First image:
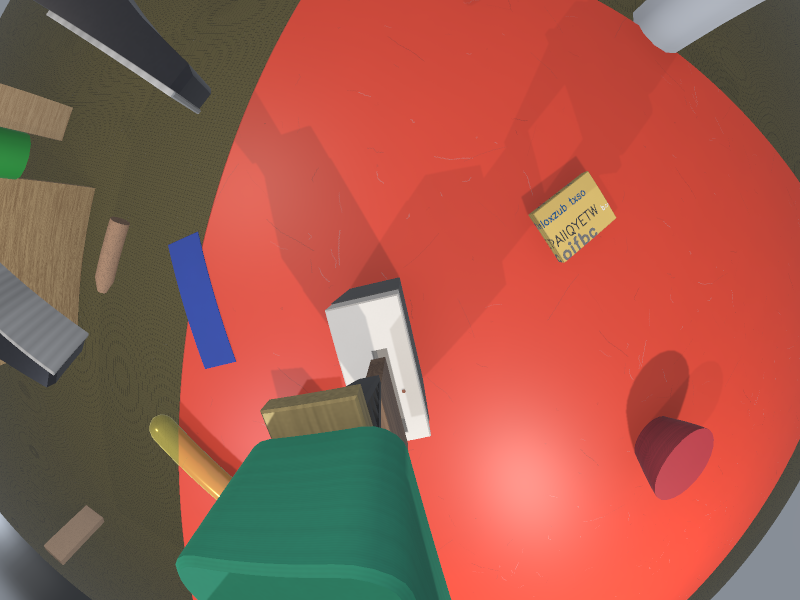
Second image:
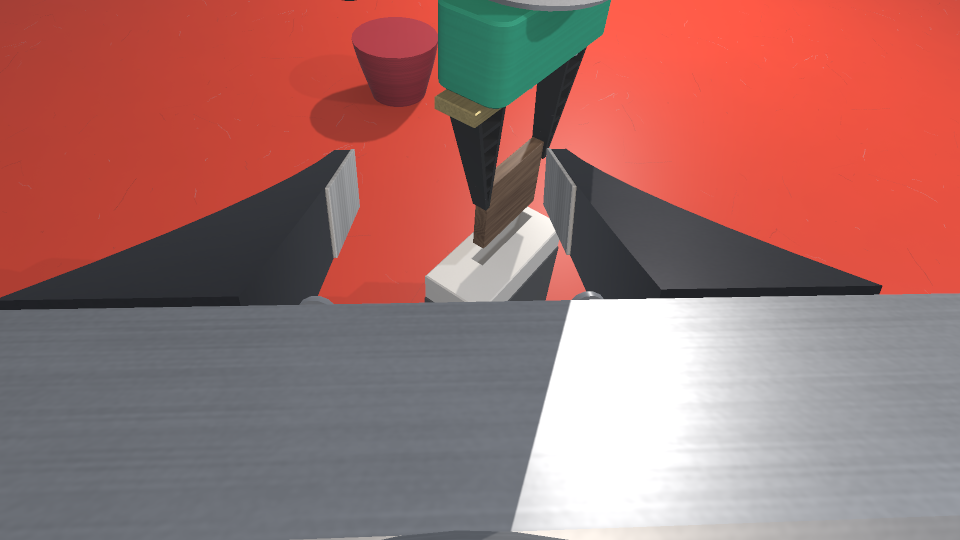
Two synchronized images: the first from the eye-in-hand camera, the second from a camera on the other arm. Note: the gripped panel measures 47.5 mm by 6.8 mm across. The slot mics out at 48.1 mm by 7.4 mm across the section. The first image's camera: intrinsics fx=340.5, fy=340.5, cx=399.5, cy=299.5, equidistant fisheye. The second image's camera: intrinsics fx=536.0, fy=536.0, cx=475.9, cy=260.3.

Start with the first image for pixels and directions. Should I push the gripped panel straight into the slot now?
Yes. It's lined up and straight, so guide it straight in.
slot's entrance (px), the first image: (390,393)
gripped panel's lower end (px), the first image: (390,404)
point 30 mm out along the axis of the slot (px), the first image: (388,422)
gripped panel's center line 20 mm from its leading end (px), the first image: (388,424)
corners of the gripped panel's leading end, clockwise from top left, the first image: (370,359), (385,356), (408,443), (394,445)
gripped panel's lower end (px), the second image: (504,221)
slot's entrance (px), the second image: (502,236)
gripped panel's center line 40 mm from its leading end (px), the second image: (511,162)
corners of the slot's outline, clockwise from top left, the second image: (471,258), (521,210), (531,216), (482,265)
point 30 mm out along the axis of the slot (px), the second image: (507,196)
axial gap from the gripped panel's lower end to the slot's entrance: 11.9 mm
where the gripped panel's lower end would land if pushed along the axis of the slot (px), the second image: (502,236)
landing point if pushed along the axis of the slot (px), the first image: (390,393)
